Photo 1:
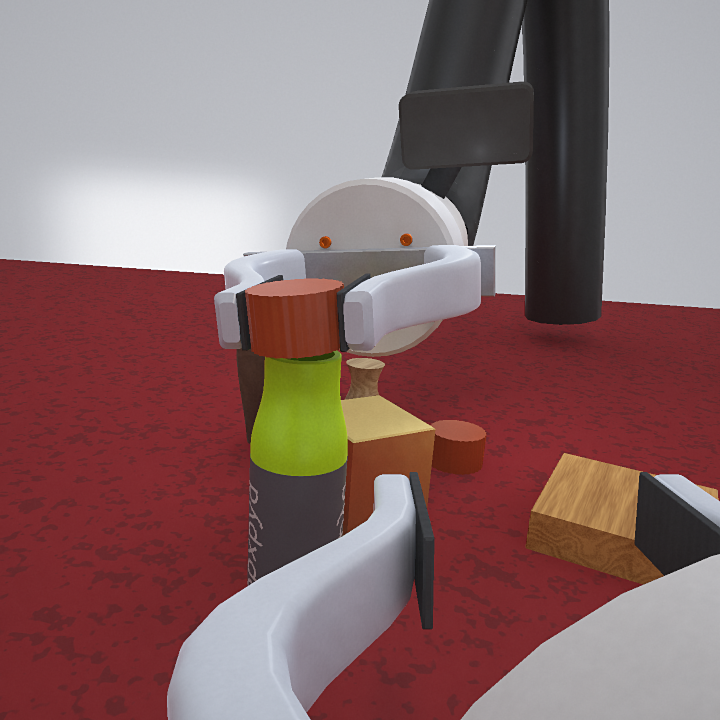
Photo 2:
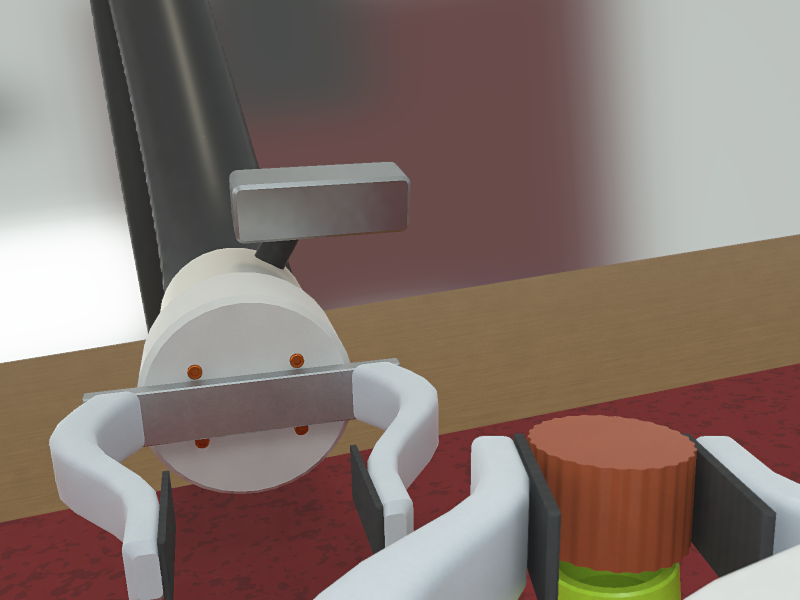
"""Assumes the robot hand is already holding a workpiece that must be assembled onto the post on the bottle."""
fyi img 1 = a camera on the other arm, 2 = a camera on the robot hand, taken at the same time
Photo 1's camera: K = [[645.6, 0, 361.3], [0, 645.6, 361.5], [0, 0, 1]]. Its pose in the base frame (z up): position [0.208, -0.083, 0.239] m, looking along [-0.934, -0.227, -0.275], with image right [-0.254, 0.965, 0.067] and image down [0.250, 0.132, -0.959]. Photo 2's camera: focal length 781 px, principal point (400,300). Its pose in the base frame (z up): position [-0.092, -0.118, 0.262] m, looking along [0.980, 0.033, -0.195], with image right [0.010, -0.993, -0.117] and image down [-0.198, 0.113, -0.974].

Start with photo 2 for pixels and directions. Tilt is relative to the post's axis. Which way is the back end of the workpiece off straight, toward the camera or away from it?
Away from the camera, by 3.7°.
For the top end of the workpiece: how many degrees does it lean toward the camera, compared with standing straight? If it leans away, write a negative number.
-3.7°
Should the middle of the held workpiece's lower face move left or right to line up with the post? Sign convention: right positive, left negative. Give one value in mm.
0.3
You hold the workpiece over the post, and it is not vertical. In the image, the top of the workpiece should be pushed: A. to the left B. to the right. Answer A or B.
A
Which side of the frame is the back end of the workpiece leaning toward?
Right
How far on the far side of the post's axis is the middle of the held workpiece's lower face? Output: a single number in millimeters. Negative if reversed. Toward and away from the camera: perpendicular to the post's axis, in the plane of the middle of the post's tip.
2.9
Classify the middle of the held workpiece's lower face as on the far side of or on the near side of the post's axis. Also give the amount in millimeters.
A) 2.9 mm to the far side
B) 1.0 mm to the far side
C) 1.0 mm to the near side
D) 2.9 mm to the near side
A
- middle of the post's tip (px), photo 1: (303,352)
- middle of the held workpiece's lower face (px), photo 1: (299,345)
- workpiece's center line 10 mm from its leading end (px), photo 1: (296,311)
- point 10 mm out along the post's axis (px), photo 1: (305,319)
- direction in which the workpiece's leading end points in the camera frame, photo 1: [0.06, 0.96, 0.28]
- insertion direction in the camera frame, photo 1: [-0.07, 0.96, 0.27]
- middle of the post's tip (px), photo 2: (609,557)
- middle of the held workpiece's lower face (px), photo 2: (605,533)
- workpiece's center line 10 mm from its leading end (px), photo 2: (608,479)
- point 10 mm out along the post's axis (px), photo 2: (605,504)
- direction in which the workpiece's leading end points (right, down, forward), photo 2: [0.00, 0.99, 0.16]
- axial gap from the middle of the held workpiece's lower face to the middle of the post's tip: 2.9 mm
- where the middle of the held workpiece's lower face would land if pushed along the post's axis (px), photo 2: (606,548)
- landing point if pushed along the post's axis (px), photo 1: (299,354)
